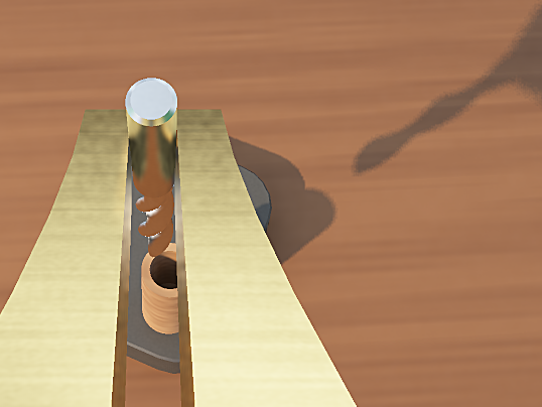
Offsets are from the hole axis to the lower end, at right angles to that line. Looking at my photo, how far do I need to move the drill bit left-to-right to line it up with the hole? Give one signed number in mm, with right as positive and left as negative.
+3 mm
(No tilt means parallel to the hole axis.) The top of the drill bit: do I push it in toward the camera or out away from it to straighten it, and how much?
Out away from the camera, 10 degrees
